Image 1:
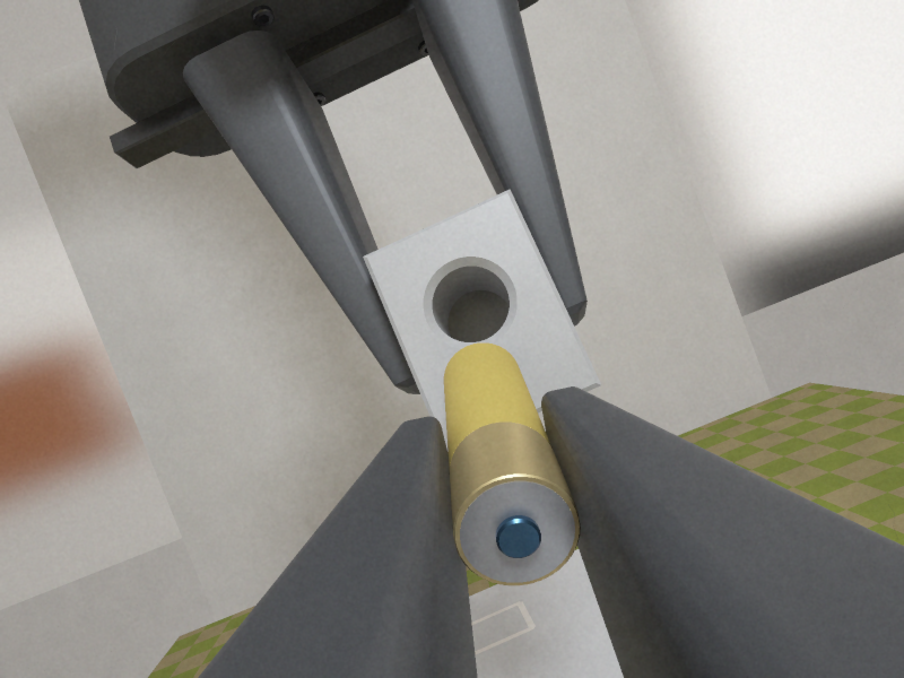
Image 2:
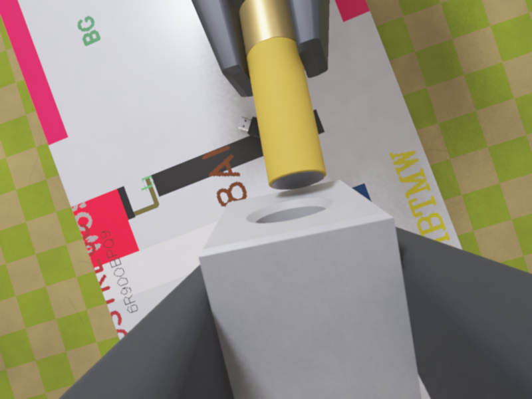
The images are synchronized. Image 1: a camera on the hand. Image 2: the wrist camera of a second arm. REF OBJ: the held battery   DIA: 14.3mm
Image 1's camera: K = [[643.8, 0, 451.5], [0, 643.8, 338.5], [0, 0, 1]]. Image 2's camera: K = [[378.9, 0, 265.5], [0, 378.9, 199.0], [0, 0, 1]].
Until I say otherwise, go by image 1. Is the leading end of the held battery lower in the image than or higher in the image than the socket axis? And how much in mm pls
14.9 mm lower
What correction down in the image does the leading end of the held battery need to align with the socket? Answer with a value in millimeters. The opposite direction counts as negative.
-14.9
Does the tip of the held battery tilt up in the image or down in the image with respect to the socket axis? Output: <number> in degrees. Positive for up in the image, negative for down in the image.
23
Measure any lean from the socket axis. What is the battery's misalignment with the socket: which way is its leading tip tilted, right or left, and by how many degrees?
Left, 8 degrees
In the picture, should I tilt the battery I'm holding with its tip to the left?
No
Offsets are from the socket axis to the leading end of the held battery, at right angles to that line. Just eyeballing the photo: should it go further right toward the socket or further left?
It should go further left.
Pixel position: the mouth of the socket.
(469, 302)
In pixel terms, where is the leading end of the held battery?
(482, 378)
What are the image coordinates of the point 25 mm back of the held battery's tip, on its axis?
(495, 436)
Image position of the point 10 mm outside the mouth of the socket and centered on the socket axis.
(464, 293)
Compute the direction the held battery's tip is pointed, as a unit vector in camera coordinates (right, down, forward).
[-0.03, -0.28, 0.96]
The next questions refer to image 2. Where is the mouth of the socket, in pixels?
(289, 209)
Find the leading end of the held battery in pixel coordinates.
(297, 181)
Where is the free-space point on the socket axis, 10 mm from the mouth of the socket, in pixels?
(279, 162)
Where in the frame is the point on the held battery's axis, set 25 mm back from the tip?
(280, 90)
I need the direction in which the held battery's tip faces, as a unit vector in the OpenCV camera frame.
[0.16, 0.96, -0.25]
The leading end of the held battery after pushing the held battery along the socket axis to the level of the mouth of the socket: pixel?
(300, 194)
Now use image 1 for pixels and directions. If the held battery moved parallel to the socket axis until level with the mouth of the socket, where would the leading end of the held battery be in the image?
(483, 379)
